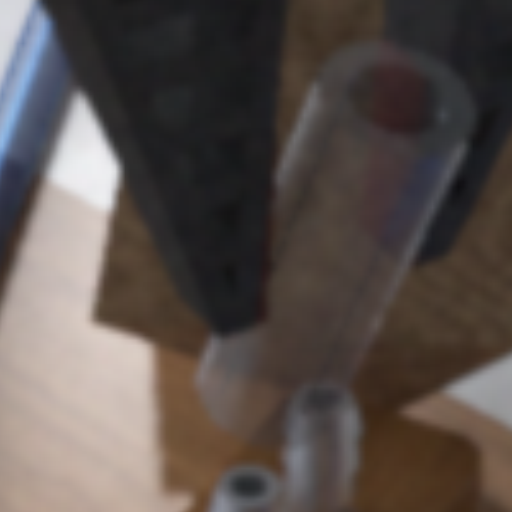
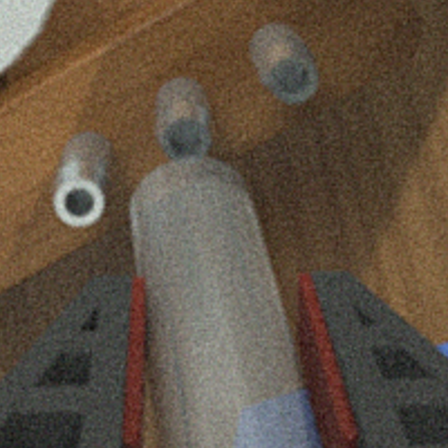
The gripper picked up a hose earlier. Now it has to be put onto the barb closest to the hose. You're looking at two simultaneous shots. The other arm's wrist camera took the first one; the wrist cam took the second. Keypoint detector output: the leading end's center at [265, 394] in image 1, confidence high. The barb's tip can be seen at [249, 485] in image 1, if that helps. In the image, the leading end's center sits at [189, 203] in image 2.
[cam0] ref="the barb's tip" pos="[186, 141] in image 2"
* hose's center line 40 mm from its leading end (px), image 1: [386, 122]
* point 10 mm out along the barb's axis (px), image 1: [250, 413]
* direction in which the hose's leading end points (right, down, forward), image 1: [-0.12, 0.58, 0.80]
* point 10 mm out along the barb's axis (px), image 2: [188, 168]
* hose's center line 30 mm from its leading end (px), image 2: [236, 433]
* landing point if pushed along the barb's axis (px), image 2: [185, 160]
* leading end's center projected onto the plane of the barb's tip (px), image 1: [262, 500]
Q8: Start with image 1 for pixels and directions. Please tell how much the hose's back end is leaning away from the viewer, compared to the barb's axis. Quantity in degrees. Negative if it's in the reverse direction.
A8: -12
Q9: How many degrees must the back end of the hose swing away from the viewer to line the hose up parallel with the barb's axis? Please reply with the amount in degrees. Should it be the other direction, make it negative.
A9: 12
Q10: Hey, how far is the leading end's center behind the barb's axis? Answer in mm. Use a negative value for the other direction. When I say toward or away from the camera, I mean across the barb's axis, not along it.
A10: -2.4
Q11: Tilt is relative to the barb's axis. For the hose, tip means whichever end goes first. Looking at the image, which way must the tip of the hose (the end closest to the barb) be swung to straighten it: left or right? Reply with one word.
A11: right
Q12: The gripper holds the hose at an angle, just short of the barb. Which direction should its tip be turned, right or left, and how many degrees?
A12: Right, 15 degrees
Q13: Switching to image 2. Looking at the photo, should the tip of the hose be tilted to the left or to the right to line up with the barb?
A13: To the right.
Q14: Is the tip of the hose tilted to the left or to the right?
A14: The tip is tilted to the left.
